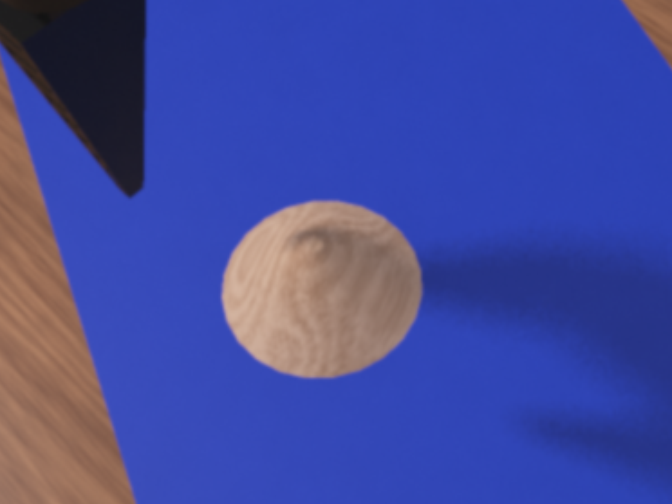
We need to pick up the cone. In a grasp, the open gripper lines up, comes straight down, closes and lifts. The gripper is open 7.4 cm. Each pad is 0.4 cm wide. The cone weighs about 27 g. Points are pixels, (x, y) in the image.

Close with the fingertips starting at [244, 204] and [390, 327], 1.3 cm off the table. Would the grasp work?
No
